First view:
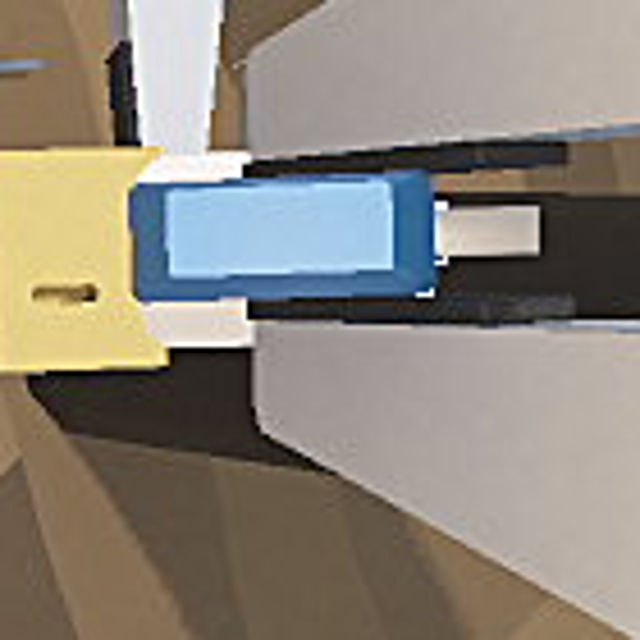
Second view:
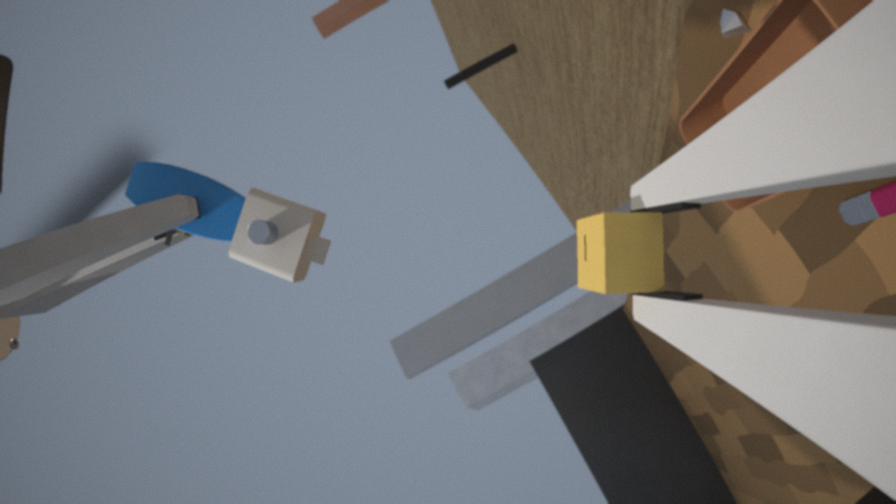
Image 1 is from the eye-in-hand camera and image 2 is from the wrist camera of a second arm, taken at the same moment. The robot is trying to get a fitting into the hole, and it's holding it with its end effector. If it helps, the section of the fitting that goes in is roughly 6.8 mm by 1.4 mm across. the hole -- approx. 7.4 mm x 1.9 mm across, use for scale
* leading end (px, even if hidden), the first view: (286, 253)
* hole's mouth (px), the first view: (65, 294)
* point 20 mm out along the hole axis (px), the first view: (115, 295)
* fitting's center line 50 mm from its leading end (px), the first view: (282, 238)
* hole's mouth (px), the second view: (585, 247)
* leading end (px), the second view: (326, 252)
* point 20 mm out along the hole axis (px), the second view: (512, 249)
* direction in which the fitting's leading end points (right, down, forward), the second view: [0.94, 0.33, 0.01]
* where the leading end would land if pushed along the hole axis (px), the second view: (588, 247)
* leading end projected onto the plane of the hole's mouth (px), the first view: (65, 262)

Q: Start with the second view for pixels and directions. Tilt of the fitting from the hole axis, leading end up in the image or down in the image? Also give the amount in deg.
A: down, 20 degrees

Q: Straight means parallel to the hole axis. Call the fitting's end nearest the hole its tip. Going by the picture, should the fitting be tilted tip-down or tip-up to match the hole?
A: tip-up

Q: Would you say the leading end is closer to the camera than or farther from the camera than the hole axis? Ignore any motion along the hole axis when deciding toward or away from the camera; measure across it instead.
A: closer

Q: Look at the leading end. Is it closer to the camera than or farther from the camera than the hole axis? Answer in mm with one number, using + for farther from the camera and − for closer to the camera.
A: -3.3

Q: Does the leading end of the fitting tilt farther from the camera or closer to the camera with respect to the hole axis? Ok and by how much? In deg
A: farther, 1 degree

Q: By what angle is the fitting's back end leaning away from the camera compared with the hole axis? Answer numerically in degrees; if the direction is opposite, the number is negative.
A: -1

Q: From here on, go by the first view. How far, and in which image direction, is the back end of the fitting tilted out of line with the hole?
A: 20° to the left

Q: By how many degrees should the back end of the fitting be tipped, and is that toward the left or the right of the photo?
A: 20°, toward the right.
